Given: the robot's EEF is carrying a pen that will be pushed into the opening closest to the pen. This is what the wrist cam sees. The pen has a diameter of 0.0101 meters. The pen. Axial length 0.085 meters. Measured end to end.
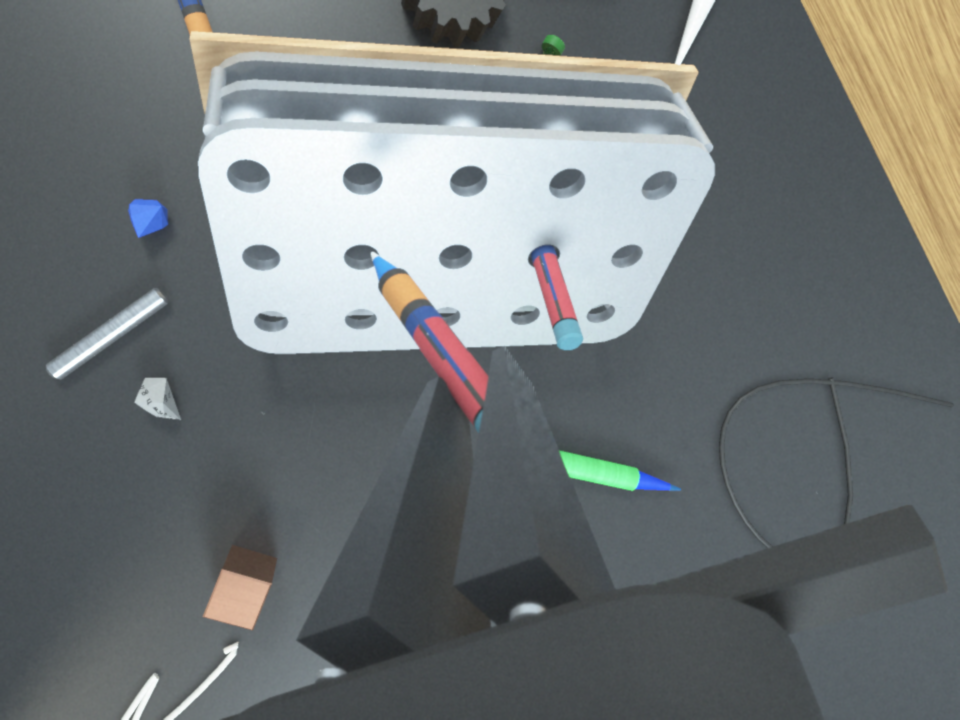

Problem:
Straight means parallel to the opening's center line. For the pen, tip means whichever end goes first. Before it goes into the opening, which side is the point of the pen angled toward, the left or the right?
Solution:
It's angled toward the left.

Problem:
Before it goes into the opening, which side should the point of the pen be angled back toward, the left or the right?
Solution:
It should be angled back toward the right.

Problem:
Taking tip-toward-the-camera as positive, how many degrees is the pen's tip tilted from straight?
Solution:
-11 degrees

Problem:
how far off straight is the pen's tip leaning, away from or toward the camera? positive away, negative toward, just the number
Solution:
+11°

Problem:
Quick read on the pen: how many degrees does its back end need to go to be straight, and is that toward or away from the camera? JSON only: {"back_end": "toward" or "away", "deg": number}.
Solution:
{"back_end": "away", "deg": 11}

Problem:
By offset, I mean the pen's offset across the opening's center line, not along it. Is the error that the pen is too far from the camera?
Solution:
Yes

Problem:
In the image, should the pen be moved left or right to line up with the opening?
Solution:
Left

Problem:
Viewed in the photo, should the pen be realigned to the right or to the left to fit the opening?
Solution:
Left

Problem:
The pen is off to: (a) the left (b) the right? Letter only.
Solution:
b
